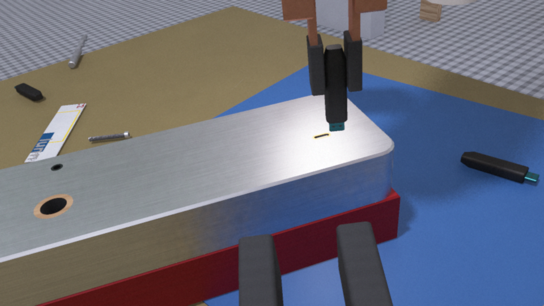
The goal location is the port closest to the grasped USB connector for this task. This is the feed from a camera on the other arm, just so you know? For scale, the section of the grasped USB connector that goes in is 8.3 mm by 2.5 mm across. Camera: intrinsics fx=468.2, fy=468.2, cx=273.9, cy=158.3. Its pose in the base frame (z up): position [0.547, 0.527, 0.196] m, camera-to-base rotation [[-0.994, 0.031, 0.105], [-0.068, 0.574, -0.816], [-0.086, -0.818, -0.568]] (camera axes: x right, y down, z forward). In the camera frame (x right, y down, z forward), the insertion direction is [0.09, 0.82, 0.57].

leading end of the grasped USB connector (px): [336, 130]
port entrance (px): [321, 136]
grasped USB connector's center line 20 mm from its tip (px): [335, 97]
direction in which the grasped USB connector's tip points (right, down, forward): [0.11, 0.80, 0.59]
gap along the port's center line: 1.5 mm
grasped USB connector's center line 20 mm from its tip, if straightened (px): [336, 96]
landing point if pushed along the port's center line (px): [336, 132]
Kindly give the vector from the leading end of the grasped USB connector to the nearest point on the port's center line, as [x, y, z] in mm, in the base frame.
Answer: [8.2, 2.9, 0.0]
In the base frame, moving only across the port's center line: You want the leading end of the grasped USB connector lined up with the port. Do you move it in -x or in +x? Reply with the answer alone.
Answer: +x
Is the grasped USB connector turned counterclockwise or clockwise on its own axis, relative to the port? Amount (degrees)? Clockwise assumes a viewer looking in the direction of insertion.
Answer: Unclear from this view: probably between 24° clockwise and 5° counterclockwise. A closer look or another angle would help.
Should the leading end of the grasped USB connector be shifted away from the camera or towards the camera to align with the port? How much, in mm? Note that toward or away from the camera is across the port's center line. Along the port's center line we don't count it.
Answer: 3.0 mm towards
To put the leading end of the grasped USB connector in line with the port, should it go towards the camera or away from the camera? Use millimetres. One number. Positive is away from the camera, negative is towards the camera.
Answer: -3.0
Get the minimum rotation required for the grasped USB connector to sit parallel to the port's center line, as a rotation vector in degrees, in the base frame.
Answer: [2, -1, 0]
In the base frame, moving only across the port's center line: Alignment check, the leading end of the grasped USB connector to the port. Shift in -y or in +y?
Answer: +y
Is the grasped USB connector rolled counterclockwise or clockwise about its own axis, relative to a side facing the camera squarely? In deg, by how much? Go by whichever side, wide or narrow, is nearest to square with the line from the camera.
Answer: Hard to tell from this view: somewhere between 3° counterclockwise and 31° counterclockwise. A closer look or another angle would help.
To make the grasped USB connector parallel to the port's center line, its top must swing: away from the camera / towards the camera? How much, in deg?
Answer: 2° away
